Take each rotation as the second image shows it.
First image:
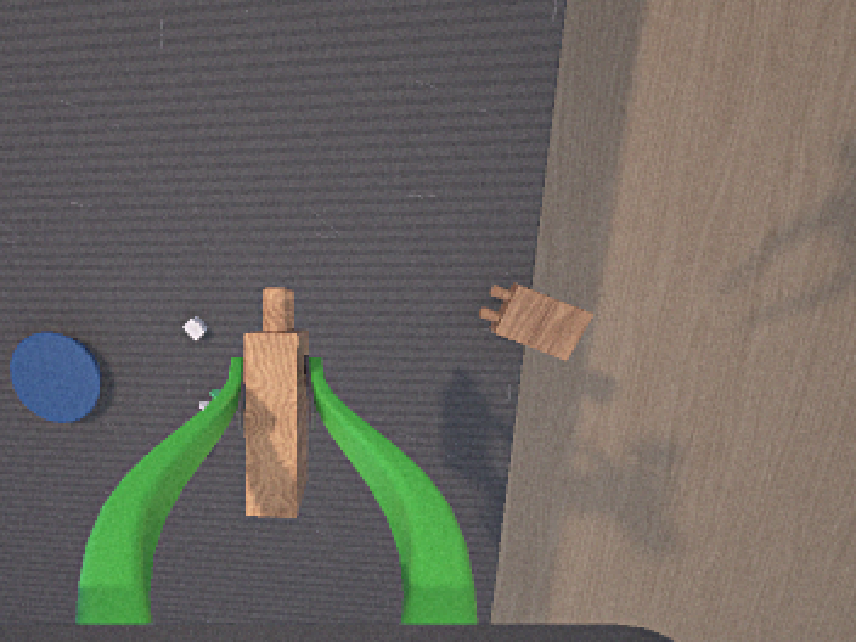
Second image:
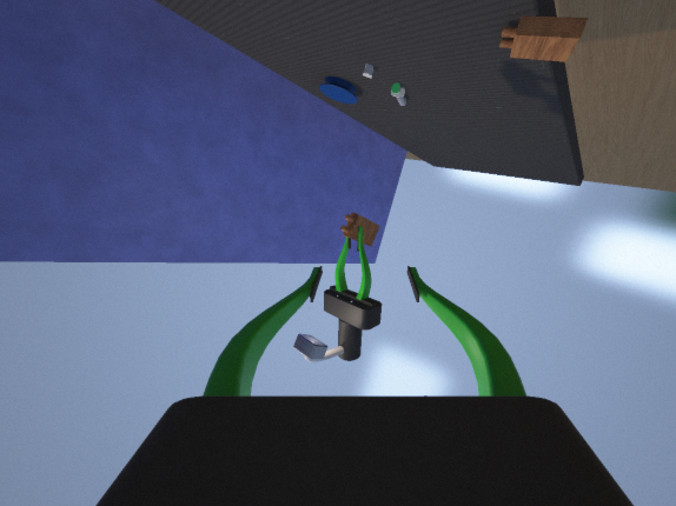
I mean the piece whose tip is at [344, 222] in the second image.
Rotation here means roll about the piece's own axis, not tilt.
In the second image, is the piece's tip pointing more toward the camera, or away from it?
Toward
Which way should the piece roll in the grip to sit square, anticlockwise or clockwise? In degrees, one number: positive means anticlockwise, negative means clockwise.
8
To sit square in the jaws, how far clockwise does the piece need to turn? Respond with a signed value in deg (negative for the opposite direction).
-8
